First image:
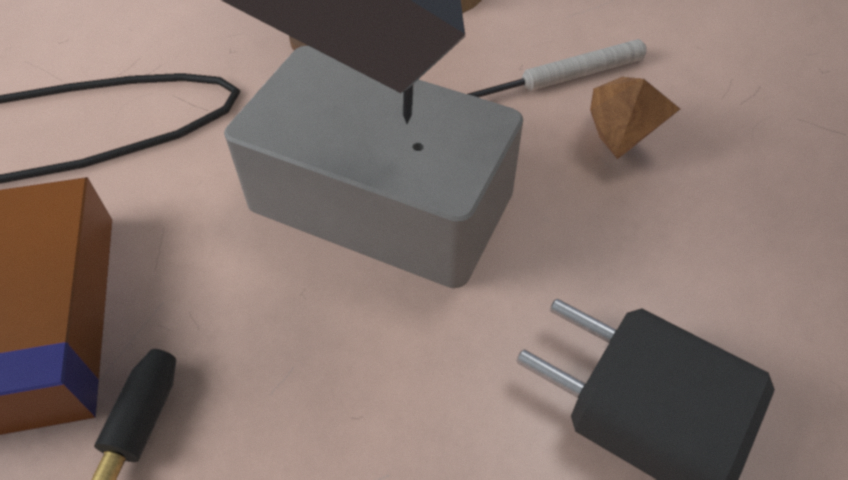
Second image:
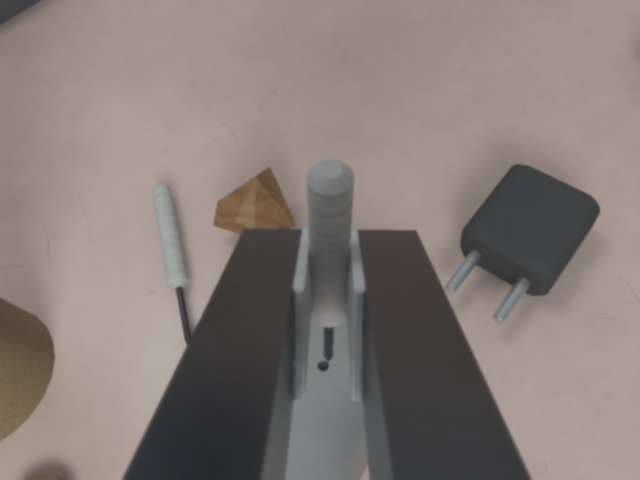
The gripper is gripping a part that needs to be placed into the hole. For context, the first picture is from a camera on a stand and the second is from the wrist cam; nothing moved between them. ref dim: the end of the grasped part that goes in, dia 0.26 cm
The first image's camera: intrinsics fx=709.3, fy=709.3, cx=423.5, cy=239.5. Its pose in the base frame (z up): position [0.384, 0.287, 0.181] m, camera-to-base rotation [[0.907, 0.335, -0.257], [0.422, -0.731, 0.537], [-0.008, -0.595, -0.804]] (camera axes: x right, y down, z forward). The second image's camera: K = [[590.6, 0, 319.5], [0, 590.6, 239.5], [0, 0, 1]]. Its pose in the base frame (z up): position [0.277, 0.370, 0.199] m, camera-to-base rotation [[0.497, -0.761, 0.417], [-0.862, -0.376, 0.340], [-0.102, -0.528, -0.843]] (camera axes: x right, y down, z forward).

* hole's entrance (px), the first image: (418, 146)
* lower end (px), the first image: (406, 123)
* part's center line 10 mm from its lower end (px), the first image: (408, 98)
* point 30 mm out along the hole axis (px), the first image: (416, 63)
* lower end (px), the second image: (328, 361)
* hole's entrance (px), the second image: (323, 365)
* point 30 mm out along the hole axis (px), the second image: (311, 323)
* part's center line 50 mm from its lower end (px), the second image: (329, 261)
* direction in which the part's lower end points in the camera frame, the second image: [0.01, 0.57, 0.82]
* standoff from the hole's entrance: 12 mm
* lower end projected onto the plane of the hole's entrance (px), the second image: (332, 375)
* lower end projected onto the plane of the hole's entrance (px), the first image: (408, 153)
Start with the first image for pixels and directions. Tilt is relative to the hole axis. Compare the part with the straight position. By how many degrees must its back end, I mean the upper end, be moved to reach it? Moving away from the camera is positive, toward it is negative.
+5.3°
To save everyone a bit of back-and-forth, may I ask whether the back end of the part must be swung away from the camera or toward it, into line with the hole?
Away
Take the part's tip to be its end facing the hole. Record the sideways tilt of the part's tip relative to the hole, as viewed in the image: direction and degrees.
Left, 3.1°
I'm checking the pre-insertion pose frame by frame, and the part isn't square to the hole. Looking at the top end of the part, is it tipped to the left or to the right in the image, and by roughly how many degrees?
To the right, about 3.1°
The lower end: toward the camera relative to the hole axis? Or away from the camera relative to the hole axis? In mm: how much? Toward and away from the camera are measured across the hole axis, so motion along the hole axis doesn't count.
toward, 3 mm
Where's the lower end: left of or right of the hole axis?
left
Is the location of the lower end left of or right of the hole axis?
left
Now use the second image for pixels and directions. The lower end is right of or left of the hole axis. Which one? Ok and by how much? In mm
right, 2 mm
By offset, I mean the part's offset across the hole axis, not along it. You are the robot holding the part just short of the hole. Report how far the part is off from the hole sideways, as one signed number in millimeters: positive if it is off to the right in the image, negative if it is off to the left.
+2 mm
